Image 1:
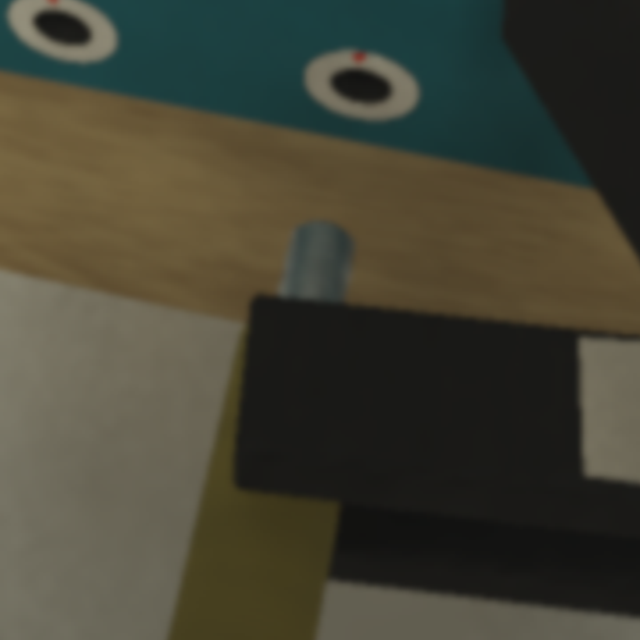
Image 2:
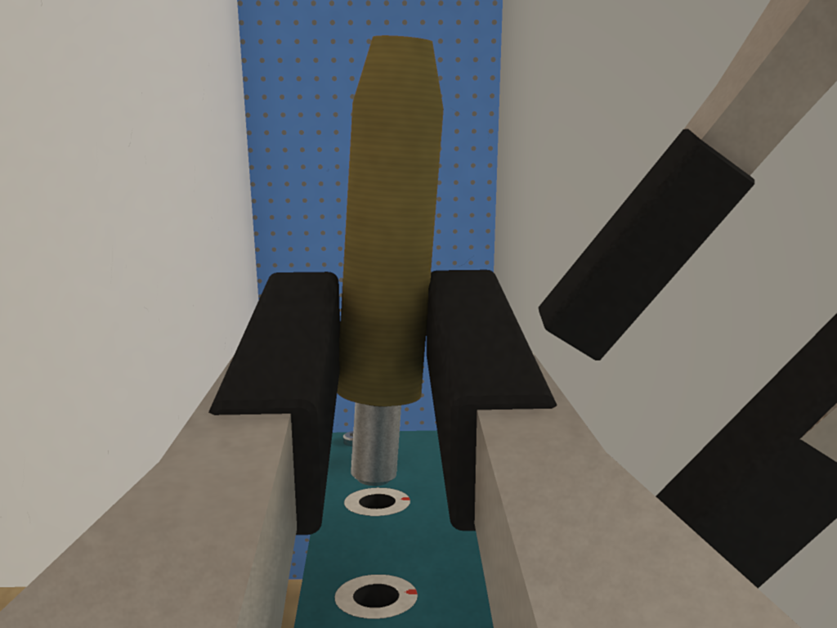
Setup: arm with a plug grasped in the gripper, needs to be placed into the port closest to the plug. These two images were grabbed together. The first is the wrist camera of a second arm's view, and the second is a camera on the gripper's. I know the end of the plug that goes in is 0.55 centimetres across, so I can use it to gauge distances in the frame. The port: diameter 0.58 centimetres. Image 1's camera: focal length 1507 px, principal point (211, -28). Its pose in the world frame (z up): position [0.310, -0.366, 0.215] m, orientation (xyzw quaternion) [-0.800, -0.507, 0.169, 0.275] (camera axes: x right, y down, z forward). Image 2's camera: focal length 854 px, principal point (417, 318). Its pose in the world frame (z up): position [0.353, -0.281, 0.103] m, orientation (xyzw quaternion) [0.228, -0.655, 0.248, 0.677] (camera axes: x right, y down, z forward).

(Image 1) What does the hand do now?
Tilt the plug's tail end 5° away from the camera, pivoting on its tip. Shift the plug 0.5 mm right. Then push it straight in.
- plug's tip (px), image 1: (324, 233)
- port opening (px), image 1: (361, 86)
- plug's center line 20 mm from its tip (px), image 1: (279, 456)
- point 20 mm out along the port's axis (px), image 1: (320, 285)
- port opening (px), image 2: (376, 595)
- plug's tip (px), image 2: (373, 479)
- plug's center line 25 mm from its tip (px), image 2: (386, 276)
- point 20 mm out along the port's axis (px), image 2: (373, 443)
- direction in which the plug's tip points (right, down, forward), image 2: [-0.07, 0.97, 0.21]
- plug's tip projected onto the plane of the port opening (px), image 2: (375, 593)
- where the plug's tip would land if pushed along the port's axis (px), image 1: (355, 85)
